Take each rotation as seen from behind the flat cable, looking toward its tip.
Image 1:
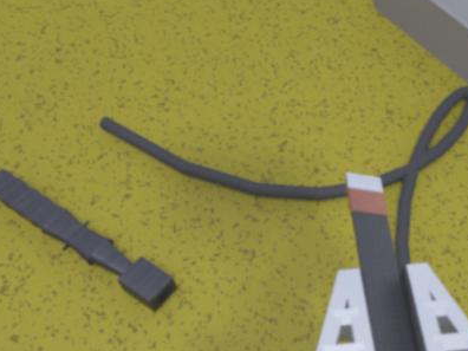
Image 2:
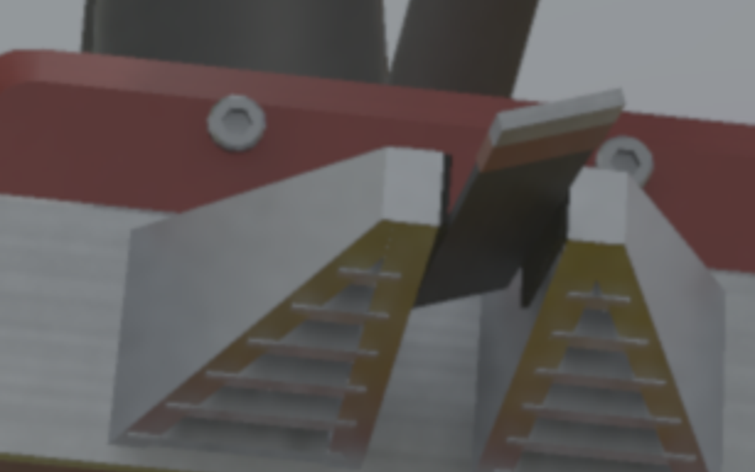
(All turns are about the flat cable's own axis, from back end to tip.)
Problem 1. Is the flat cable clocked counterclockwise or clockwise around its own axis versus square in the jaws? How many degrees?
18° clockwise
